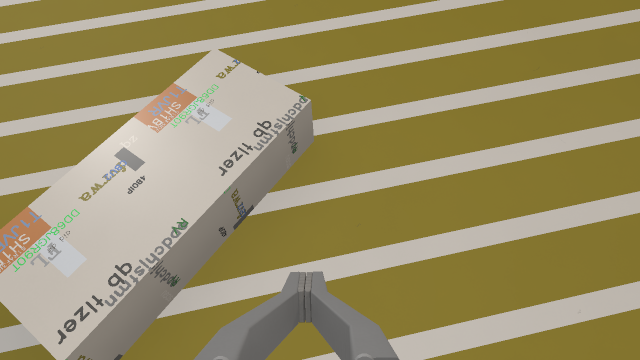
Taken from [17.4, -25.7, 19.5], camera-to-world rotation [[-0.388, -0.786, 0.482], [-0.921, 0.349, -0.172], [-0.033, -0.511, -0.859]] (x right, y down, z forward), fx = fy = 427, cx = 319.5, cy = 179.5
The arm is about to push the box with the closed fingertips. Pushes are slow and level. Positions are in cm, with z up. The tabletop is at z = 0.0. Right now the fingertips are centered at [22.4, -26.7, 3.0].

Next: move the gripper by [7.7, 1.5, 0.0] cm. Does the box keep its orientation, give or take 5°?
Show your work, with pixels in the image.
The push goes from [306, 286] to [216, 152].
In the image, it goes mostly up.
The center of mass is at [166, 191]. Projected to the push's height, it's at [157, 178].
The push's line passes right of the center of mass.
Pushing up, right of the center of mass, turns it counterclockwise.
Answer: No.
